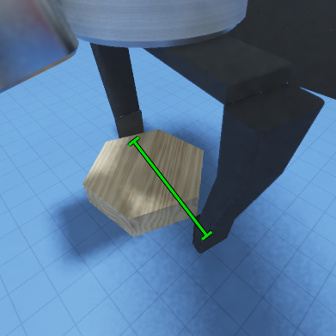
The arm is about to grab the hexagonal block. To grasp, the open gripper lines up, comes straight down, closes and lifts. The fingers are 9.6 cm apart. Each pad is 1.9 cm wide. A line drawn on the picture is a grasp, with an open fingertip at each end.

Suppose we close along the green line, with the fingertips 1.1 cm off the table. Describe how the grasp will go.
It's held firmly, and lifts cleanly.
